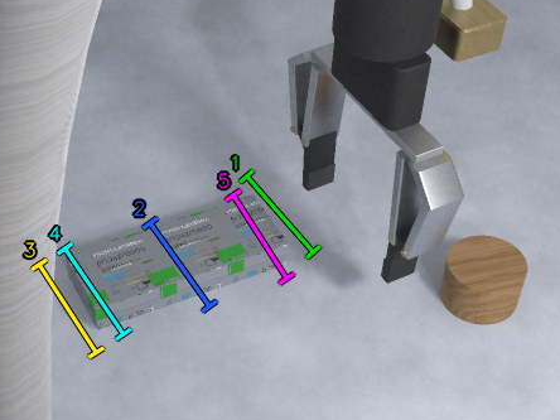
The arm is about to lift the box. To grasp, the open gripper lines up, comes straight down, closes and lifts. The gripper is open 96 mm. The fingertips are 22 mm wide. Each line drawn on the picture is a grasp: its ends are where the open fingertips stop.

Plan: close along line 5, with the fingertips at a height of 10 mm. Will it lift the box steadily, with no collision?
Yes
